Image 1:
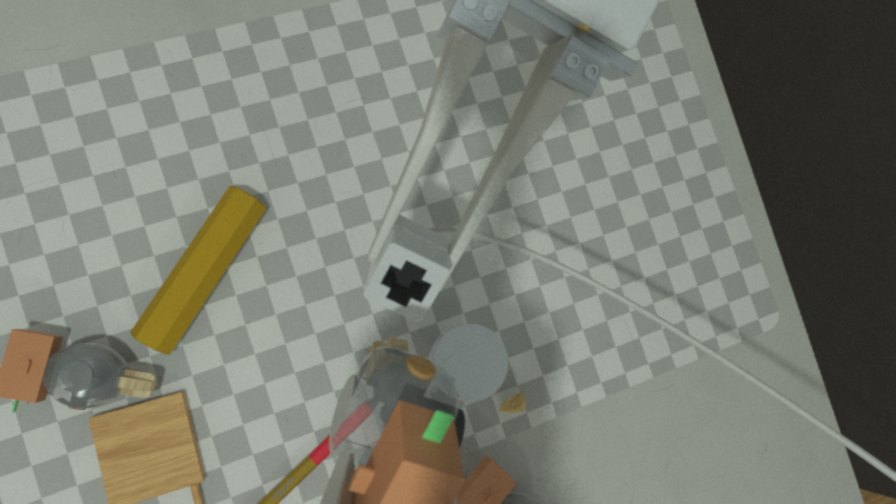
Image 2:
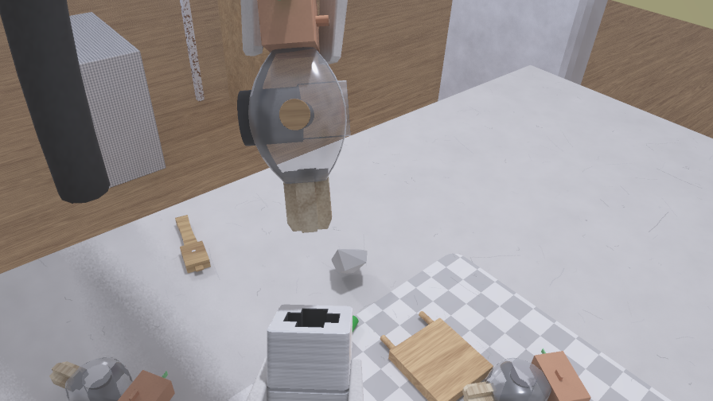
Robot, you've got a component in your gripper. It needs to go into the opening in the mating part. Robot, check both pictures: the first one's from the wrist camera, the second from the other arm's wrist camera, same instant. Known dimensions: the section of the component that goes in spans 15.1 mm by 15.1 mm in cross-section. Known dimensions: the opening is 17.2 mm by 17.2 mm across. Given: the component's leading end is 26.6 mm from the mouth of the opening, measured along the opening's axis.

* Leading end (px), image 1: (390, 351)
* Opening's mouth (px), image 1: (406, 284)
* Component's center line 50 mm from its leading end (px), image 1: (395, 443)
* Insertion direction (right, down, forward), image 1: [-0.01, -0.37, 0.93]
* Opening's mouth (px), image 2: (312, 317)
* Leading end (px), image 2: (310, 228)
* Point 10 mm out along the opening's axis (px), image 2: (312, 287)
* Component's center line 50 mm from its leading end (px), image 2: (297, 81)
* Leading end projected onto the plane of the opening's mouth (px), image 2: (310, 303)
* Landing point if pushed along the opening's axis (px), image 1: (394, 316)
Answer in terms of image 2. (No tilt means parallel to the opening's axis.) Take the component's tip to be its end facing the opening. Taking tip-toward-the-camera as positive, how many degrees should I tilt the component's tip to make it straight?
2 degrees
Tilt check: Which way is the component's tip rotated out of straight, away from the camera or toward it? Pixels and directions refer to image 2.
The tip is rotated 2° away from the camera.
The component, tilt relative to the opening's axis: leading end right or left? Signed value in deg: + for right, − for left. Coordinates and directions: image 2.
6
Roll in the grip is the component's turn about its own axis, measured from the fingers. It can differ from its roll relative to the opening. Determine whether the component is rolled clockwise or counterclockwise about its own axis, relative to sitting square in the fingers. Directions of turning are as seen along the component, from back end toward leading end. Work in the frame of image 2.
Clockwise
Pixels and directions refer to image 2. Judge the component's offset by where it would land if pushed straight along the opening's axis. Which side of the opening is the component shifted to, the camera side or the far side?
The far side, 14.6 mm.
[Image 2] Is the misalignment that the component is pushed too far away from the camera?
Yes
